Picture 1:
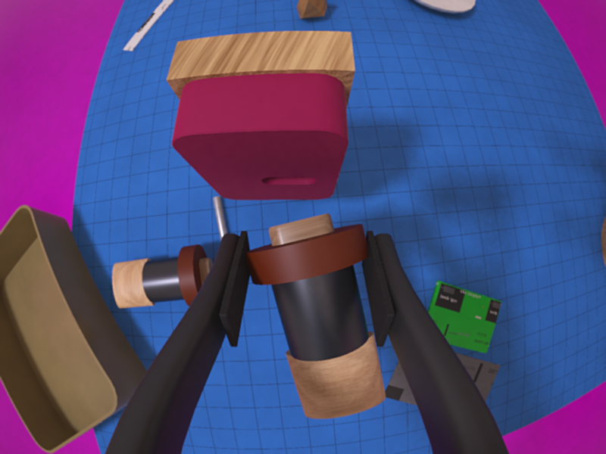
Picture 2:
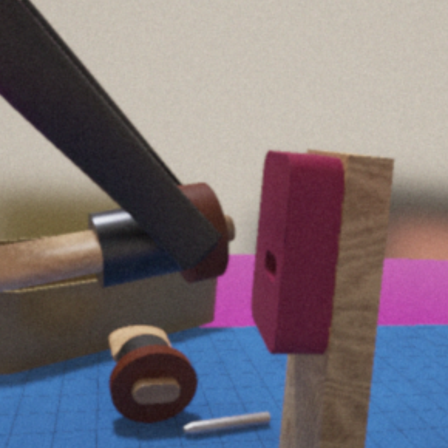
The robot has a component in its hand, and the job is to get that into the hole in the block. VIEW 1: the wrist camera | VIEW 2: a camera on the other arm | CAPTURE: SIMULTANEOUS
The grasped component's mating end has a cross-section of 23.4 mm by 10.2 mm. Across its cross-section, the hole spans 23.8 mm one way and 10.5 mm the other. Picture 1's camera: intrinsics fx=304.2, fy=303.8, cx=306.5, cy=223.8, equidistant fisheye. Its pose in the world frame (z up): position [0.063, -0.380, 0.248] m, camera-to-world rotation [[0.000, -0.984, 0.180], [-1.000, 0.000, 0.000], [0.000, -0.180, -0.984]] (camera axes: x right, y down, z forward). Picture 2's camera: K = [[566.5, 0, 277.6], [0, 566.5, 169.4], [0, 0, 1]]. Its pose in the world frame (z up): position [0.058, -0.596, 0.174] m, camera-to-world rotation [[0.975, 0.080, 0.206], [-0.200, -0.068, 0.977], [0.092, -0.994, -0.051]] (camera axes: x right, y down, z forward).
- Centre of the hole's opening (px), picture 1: [288, 180]
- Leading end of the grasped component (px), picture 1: [298, 220]
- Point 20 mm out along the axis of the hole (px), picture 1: [288, 226]
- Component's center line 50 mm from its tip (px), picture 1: [329, 345]
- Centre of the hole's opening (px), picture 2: [270, 265]
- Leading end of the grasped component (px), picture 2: [225, 226]
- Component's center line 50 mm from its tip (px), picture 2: [93, 250]
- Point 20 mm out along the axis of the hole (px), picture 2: [221, 263]
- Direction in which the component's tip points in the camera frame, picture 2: [0.90, -0.13, 0.42]
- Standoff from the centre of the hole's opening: 20.4 mm
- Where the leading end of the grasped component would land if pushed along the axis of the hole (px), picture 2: [276, 229]
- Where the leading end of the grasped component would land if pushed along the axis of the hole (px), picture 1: [299, 167]
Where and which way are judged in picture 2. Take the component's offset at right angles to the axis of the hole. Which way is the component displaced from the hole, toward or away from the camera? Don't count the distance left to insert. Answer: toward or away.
toward
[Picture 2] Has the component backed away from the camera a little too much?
No
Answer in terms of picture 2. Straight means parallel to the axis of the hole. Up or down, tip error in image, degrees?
Up 14°
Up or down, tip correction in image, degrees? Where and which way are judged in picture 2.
Down 14°
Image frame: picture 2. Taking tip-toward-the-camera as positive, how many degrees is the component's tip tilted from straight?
-12 degrees
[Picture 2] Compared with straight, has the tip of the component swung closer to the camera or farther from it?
farther
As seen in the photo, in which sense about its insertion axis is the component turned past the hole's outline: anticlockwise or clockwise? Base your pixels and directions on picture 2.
anticlockwise
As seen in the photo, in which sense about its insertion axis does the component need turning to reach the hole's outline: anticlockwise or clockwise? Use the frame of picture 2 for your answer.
clockwise
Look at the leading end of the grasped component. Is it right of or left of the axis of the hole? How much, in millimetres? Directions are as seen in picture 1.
Right, 4.1 mm
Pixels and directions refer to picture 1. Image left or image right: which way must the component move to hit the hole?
Image left
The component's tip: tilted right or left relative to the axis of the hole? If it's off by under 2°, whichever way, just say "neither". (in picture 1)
Left
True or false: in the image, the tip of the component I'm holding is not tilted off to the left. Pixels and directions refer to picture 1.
False
